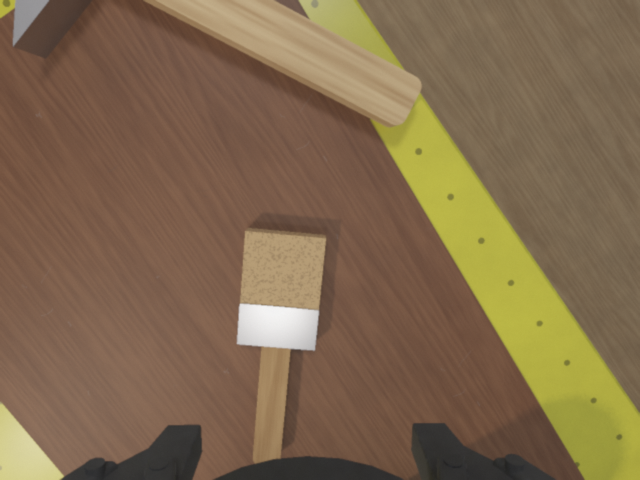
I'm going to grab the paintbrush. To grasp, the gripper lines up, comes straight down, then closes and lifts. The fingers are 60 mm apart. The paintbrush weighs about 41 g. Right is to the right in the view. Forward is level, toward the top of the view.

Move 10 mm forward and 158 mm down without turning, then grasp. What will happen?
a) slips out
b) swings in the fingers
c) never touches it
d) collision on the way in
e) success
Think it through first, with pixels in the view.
Open fingertips: (259, 269) and (356, 269)
Their height above the table: 8 mm
Way in: a finger hits the paintbrush at (257, 263).
Answer: d

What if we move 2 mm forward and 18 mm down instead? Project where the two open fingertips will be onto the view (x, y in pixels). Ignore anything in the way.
(214, 398) and (399, 397)
